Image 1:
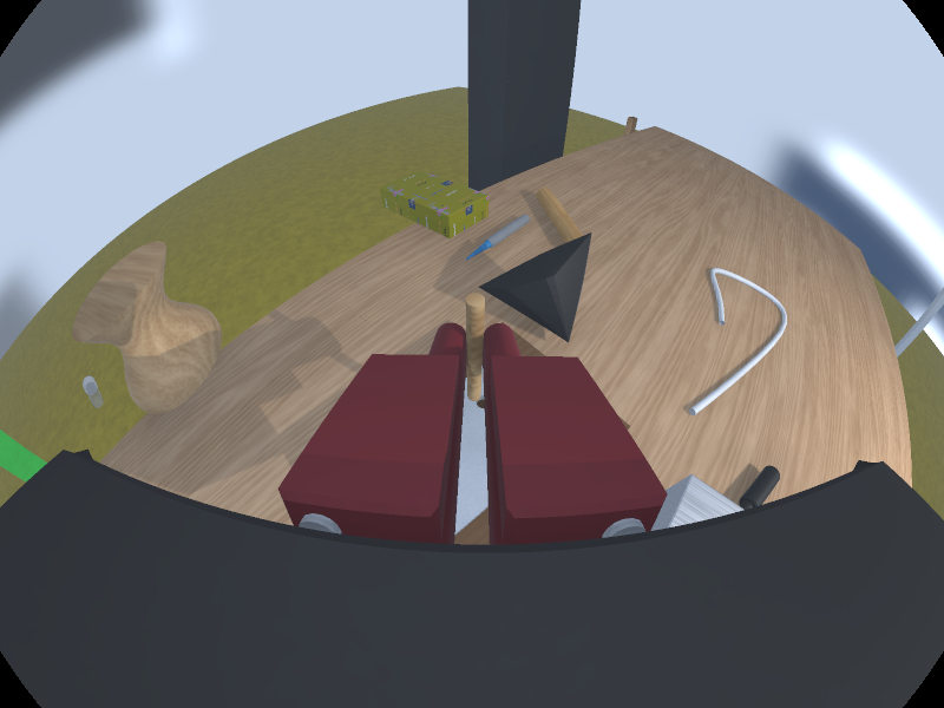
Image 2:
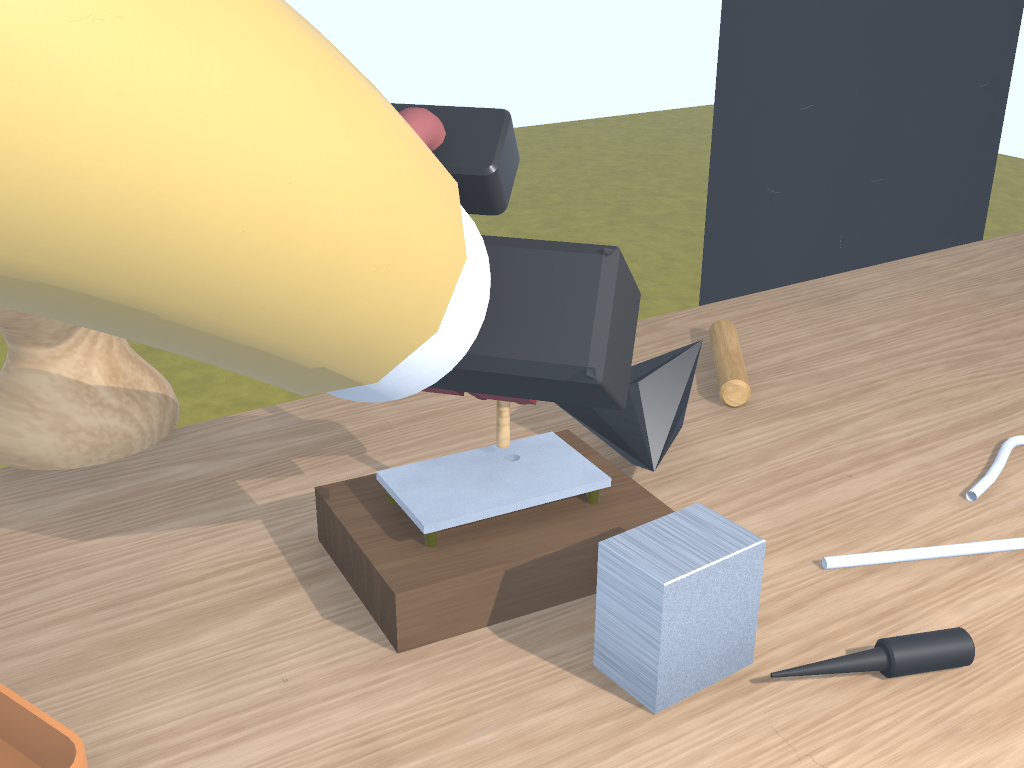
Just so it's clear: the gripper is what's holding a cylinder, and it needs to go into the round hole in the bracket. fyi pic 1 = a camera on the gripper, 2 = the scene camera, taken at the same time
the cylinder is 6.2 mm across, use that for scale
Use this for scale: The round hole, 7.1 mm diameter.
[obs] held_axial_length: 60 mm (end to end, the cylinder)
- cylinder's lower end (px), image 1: x=474, y=395
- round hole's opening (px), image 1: x=483, y=401
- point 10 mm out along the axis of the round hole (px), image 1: x=484, y=391
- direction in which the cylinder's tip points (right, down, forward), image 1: [0.00, 0.60, 0.80]
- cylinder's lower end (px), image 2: x=503, y=445
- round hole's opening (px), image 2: x=512, y=457
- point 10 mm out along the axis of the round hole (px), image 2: x=512, y=437
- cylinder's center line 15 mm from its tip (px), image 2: x=503, y=415
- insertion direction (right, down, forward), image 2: [-0.01, 0.92, 0.40]
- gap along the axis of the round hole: 5.5 mm
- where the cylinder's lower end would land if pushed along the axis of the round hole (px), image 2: x=503, y=456
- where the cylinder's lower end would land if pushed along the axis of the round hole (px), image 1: x=474, y=401
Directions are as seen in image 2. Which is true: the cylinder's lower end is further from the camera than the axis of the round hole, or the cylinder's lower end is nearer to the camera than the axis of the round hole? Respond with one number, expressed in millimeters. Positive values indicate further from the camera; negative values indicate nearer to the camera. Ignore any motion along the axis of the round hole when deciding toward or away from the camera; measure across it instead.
+1.5
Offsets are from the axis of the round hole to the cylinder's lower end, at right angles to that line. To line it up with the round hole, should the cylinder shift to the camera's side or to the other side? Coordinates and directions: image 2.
the camera's side
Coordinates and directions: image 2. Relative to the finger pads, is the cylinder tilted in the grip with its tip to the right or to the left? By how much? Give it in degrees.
0 degrees
